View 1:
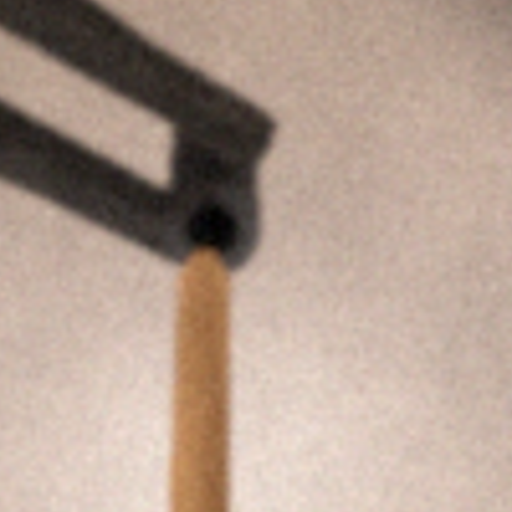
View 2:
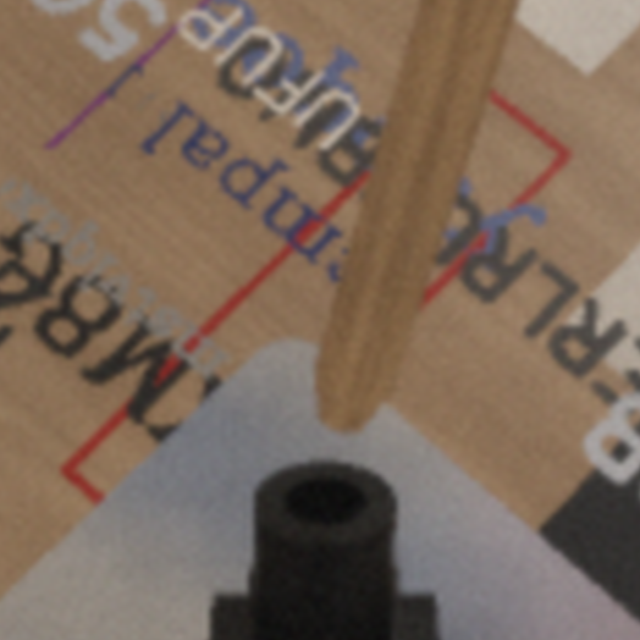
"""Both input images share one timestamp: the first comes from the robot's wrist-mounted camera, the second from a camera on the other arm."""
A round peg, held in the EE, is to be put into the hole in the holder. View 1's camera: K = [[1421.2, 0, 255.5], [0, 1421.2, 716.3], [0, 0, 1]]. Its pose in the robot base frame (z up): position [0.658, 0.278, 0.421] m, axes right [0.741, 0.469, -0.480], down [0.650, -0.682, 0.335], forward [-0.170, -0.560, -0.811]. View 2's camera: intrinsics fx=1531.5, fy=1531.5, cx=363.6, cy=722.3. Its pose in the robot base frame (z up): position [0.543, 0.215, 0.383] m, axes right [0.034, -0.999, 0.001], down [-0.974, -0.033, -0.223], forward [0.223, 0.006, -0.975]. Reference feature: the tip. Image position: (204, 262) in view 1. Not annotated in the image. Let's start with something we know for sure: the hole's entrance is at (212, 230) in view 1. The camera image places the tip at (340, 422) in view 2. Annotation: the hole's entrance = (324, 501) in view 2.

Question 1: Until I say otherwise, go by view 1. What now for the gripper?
Swing the round peg's back end 16.8 degrees closer to the camera, pivoting on its tip. Shift the round peg 0.9 mm right and 0.9 mm closer to the camera. Then push it straight in.
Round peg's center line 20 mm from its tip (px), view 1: (202, 385)
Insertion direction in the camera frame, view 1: [-0.02, -0.64, 0.77]
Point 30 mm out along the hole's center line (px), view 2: (325, 129)
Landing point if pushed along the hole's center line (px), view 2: (339, 504)
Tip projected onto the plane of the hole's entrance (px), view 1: (205, 237)

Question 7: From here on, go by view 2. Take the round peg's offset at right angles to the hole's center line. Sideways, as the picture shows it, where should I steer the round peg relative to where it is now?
Further left

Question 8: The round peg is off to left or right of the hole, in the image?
Right
